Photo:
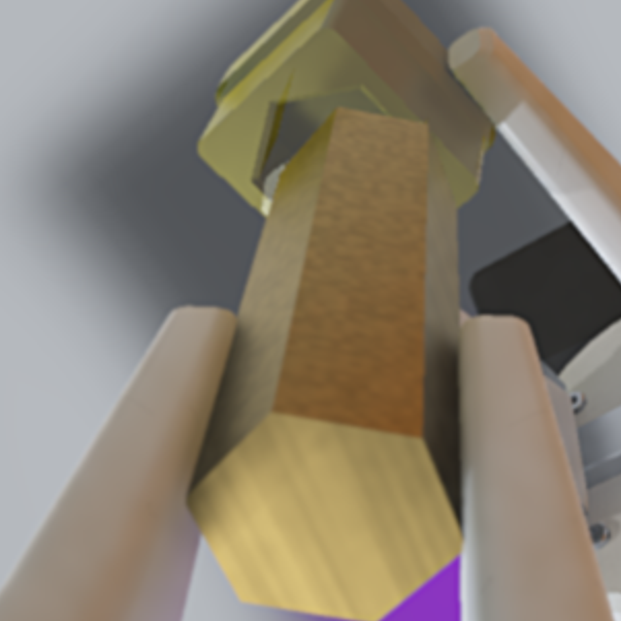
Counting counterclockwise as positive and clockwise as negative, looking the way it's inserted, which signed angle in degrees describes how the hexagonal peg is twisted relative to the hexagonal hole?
-24°
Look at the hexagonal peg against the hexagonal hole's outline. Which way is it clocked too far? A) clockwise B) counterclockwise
A
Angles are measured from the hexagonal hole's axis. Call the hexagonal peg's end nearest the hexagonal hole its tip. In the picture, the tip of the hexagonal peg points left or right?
left
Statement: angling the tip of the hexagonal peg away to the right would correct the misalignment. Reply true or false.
true
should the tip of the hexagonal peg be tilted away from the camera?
no
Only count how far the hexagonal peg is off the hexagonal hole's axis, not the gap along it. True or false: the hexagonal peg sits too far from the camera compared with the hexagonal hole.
False
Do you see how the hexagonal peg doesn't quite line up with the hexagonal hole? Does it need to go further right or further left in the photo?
It needs to go further left.
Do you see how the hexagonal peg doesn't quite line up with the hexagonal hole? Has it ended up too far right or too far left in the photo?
It's ended up too far right.
